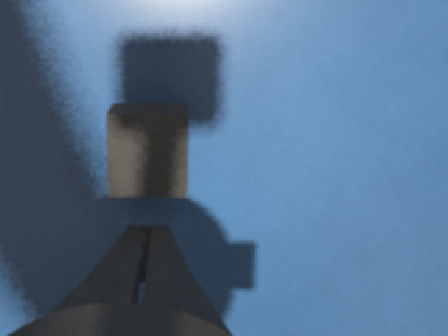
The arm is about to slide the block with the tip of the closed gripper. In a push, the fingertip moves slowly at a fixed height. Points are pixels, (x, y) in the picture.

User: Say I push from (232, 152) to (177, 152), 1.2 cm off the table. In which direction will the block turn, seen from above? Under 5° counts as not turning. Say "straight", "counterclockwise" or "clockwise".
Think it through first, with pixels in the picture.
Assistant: In the picture, it goes mostly left.
The center of mass is at (149, 148).
The push's line passes through the center of mass.
Pushing left, through the center of mass, slides it with almost no turn.
Answer: straight
